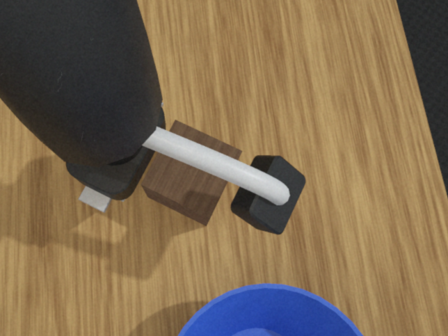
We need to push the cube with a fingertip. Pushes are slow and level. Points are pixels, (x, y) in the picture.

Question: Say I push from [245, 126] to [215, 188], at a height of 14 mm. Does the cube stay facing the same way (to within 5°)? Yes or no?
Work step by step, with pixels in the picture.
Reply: In the picture, it goes mostly down.
The center of mass is at [191, 175].
The push's line passes right of the center of mass.
Pushing down, right of the center of mass, turns it clockwise.
Answer: No
